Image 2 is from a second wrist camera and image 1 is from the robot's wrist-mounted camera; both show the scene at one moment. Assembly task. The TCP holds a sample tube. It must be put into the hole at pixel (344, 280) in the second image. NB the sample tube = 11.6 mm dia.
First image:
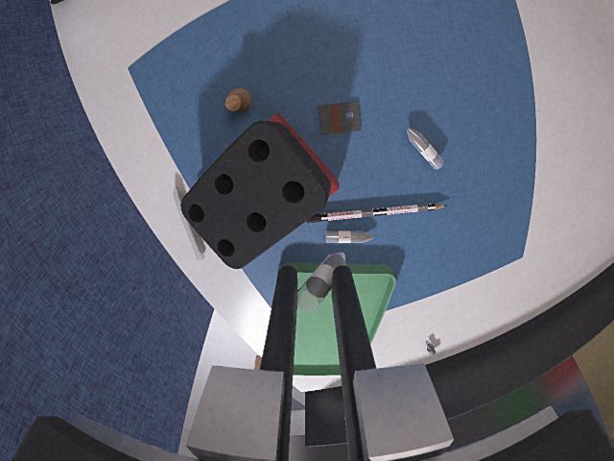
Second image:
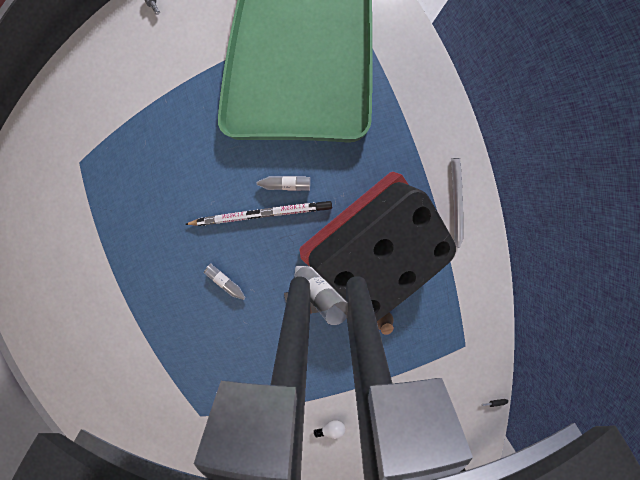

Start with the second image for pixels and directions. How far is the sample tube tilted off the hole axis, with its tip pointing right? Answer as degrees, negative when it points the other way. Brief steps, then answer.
Tip at [297, 268]
30 mm back along its center line: [321, 294]
If it were straight, that would be at [301, 298]
The difference has a component of 19.6 px right
At about 2.2 px/mm, that's 19.6 / 2.2 = 8.9 mm
Its rear end leans asin(8.9 / 30) = 17° that way, so its tip points left
Final answer: -17
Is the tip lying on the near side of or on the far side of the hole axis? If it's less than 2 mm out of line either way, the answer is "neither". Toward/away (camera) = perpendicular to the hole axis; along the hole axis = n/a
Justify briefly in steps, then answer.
The second image: tip at [297, 268], hole at [344, 280]
The first image: tip at [342, 254], hole at [293, 192]
Let g be the gap along the axis, d the offset away from the second image's camera, and s the offset to the right in the second image
s ≈ -25.5 mm
In the second image it looks -16.2 mm out along the axis: 0.55 g + 0.83 d + 0.1 s = -16.2
In the first image it looks 8.7 mm out along the axis: 0.31 g - 0.54 d + 0.78 s = 8.7
Solving: g = 29.5 mm, d = -36.0 mm
Final answer: Near side
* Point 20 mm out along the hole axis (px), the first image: [286, 200]
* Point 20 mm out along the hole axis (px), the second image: [351, 295]
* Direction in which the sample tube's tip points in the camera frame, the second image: [-0.44, -0.31, 0.84]
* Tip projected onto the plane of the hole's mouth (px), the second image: [294, 247]
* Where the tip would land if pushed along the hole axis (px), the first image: [343, 234]
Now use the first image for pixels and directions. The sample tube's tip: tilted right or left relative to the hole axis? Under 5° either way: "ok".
Right
